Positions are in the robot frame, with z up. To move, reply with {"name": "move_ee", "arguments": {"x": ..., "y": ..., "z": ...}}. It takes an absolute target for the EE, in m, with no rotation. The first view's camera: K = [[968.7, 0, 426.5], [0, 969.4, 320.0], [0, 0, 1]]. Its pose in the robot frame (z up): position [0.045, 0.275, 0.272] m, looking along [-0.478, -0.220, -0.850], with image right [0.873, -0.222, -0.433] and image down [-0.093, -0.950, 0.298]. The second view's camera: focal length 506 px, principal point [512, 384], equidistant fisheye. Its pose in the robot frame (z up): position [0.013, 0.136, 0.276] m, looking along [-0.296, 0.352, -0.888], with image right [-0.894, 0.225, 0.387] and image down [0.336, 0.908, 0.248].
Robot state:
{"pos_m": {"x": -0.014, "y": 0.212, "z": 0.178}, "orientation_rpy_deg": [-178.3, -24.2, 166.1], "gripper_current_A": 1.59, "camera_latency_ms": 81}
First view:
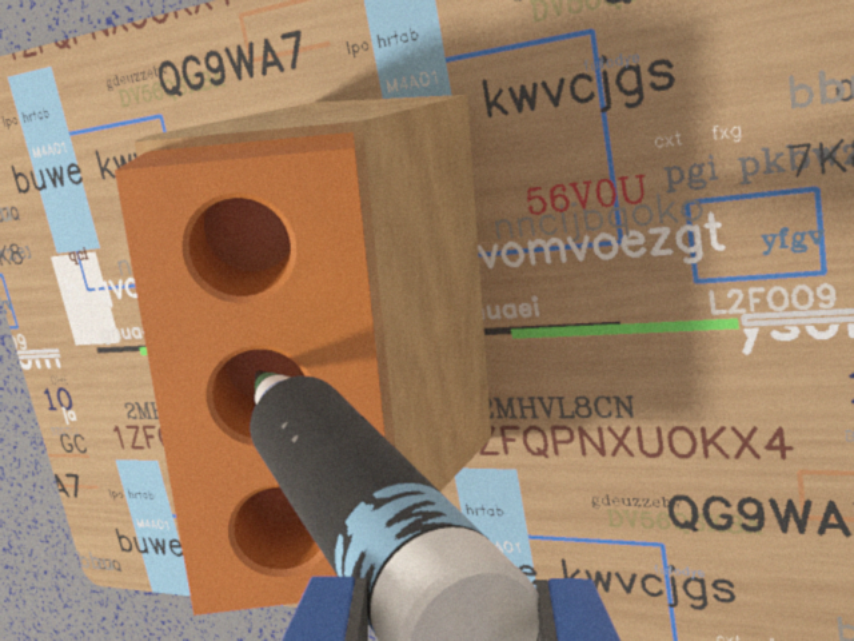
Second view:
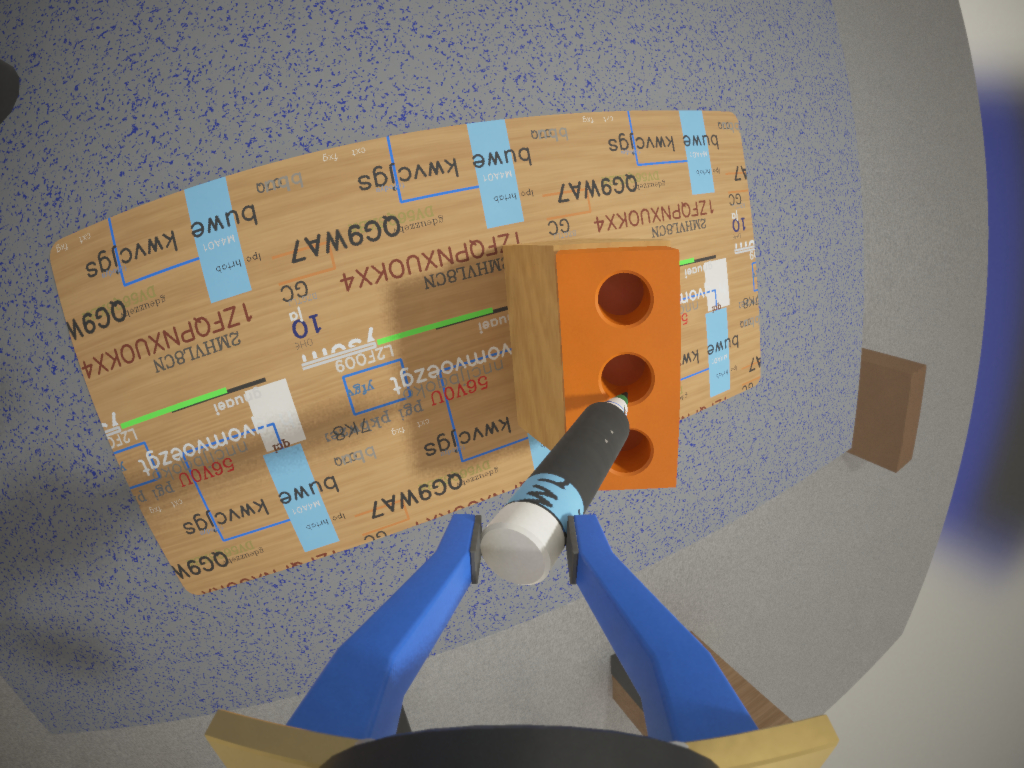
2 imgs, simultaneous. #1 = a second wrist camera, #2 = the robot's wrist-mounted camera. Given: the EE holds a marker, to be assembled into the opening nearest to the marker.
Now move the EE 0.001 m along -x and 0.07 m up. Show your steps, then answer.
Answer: Now at {"x": -0.014, "y": 0.212, "z": 0.178}
Move by {"x": -0.001, "y": 0.000, "z": 0.070}
x: -0.014 - 0.001 = -0.015
y: 0.212 + 0.000 = 0.212
z: 0.178 + 0.070 = 0.248
Final answer: {"name": "move_ee", "arguments": {"x": -0.015, "y": 0.212, "z": 0.248}}
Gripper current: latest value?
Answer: 1.59 A
